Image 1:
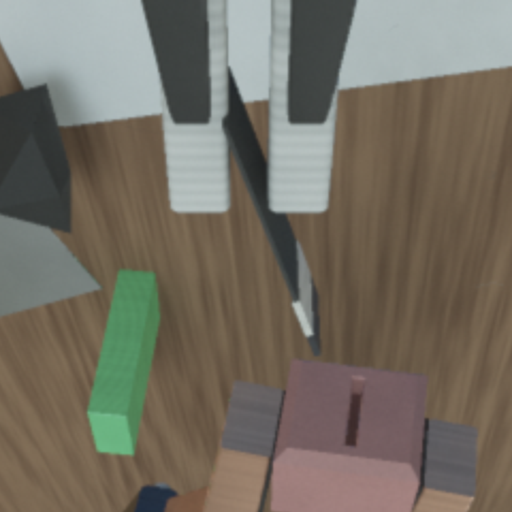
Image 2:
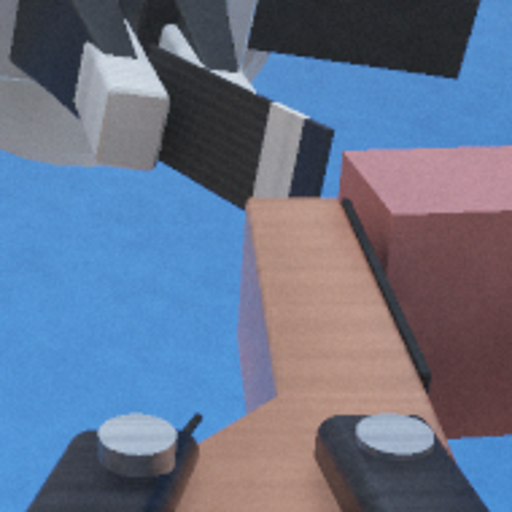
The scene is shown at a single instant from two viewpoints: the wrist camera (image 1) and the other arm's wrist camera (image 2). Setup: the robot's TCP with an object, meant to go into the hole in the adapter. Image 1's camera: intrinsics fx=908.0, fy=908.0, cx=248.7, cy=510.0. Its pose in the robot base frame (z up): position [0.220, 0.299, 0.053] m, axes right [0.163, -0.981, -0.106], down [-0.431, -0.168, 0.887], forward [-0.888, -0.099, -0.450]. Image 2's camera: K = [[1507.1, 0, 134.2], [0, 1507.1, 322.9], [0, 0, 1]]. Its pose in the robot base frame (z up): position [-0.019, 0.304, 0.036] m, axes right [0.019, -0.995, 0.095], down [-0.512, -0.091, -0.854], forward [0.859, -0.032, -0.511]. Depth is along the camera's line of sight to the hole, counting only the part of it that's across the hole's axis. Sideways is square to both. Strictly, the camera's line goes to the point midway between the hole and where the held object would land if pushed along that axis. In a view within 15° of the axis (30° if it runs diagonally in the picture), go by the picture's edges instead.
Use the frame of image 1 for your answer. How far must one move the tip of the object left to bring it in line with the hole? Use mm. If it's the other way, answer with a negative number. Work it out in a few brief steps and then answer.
Tip at (316, 324), hole at (354, 410)
Gap along the axis ≈ 17.2 mm
Pushed straight in, it lands at (309, 400)
Its miss has a component of 46.1 px left
Scale that way ≈ 6.42 px/mm
Offset = 46.1 / 6.42 = 7.2 mm
Final answer: -7.2

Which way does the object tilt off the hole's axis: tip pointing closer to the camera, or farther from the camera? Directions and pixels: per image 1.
Closer

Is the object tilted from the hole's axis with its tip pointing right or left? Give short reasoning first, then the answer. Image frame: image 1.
Tip at (316, 324)
30 mm back along its center line: (243, 139)
If it were straight, that would be at (333, 139)
The difference has a component of 90.9 px left
At about 8.74 px/mm, that's 90.9 / 8.74 = 10.4 mm
Its back end leans asin(10.4 / 30) = 20° that way, so its tip points right
Final answer: Right

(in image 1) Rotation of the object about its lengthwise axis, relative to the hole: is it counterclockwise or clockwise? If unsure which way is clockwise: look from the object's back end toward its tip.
Counterclockwise

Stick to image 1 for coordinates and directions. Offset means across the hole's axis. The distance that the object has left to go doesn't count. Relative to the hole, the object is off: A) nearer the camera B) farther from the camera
B

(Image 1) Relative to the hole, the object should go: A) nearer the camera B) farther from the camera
A

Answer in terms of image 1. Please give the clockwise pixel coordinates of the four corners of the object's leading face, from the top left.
(312, 295), (318, 294), (321, 355), (314, 356)

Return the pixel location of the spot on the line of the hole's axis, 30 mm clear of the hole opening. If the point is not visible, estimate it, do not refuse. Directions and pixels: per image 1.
(378, 266)

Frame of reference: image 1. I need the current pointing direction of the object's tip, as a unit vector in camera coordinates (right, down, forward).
[0.34, 0.56, 0.76]

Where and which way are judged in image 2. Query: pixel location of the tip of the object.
(318, 189)

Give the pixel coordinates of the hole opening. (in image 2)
(444, 248)

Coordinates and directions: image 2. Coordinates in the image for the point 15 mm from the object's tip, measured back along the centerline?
(237, 145)

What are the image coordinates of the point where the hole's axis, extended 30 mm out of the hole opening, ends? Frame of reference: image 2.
(351, 135)

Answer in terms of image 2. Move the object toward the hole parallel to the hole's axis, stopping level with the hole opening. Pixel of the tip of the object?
(368, 259)
